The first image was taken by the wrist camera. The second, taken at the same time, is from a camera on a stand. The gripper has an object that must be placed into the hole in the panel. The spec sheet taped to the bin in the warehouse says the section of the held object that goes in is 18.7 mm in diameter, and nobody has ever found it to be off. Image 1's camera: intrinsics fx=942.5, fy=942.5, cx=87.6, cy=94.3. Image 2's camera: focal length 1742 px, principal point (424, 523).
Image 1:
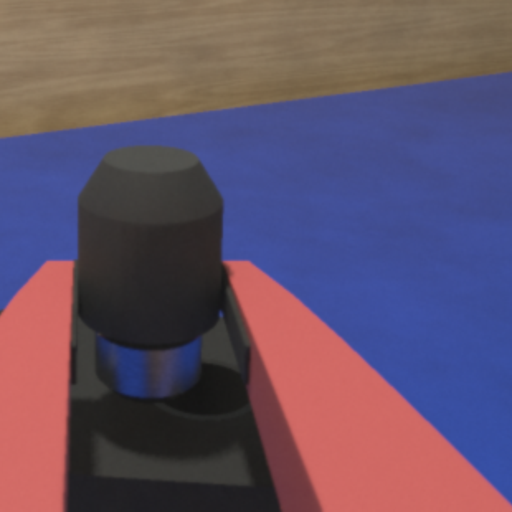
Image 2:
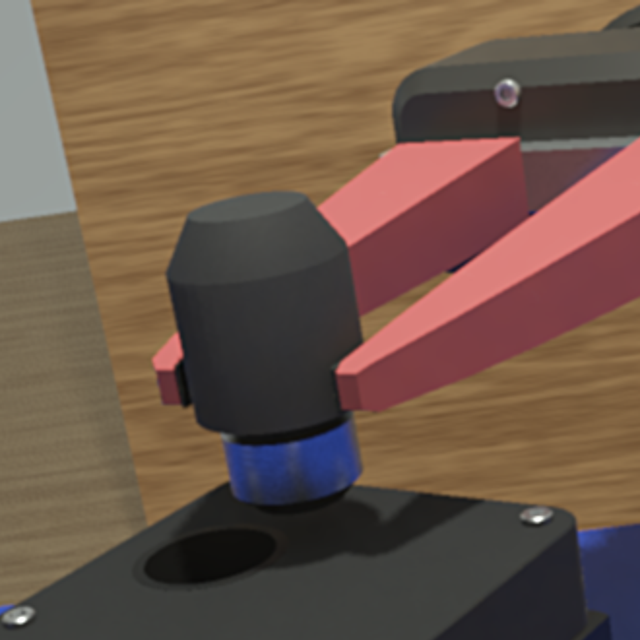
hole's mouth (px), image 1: (202, 387)
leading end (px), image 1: (147, 383)
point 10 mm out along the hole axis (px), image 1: (203, 338)
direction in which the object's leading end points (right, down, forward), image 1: [0.00, 0.98, 0.22]
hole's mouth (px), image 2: (210, 556)
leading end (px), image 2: (301, 496)
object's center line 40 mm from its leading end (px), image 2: (248, 217)
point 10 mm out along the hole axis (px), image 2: (196, 490)
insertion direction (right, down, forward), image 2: [0.15, 0.91, 0.38]
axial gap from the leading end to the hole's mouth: 6.0 mm
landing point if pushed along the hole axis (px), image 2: (308, 535)
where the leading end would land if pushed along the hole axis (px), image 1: (147, 414)
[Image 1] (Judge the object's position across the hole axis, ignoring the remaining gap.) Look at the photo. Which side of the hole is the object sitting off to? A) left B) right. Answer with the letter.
A
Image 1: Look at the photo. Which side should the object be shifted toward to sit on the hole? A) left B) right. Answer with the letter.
B
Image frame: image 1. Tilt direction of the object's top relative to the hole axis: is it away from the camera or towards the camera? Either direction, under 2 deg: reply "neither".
neither
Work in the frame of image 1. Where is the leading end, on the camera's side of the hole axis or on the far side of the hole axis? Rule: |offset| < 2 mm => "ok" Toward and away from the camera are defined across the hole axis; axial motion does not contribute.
camera's side
